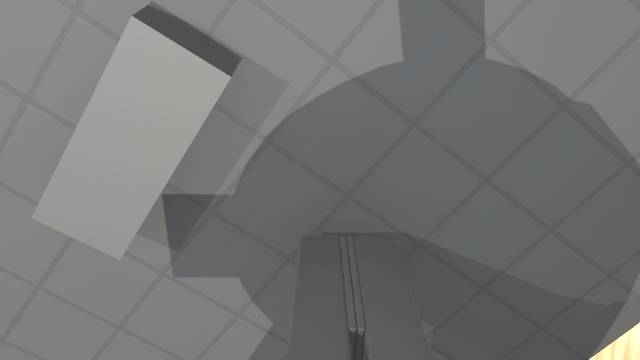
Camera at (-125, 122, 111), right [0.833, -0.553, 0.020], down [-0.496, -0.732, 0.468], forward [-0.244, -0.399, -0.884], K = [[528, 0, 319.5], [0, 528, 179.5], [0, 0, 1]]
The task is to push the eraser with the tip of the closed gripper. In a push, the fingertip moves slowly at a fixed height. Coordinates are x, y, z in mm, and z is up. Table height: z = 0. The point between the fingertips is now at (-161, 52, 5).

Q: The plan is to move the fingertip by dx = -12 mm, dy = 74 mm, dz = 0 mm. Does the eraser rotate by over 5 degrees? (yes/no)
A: yes

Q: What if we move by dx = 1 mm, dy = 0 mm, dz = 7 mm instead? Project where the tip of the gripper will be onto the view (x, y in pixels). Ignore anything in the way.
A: (351, 273)
